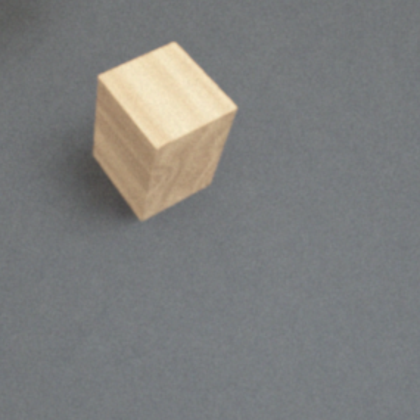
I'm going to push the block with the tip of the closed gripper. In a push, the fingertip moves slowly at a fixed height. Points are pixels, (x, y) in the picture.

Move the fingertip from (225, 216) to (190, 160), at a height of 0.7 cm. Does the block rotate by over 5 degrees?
Yes

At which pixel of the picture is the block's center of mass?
(157, 133)
